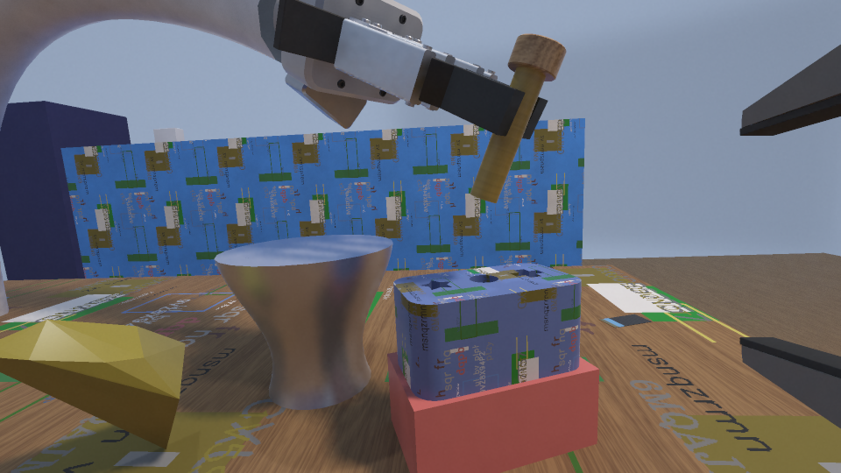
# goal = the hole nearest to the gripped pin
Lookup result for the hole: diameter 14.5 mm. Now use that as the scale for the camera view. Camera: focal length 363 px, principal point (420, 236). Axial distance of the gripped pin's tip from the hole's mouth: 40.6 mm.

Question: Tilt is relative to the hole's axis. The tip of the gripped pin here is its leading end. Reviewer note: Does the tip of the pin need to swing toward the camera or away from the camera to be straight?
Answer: The tip needs to swing 3° toward the camera.
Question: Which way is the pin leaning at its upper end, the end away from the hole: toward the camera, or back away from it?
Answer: Toward the camera
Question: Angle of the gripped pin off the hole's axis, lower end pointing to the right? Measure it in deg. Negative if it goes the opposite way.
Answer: -22
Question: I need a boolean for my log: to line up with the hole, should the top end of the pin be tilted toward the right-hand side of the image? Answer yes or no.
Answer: no
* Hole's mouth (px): (483, 278)
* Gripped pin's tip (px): (483, 198)
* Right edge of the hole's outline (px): (498, 278)
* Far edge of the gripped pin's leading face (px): (483, 196)
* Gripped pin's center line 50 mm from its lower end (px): (522, 94)
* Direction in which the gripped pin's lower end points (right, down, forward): [-0.31, 0.92, 0.25]
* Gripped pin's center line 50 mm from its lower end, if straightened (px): (481, 90)
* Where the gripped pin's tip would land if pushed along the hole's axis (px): (484, 279)
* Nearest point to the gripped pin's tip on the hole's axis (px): (482, 198)
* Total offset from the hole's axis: 0.8 mm
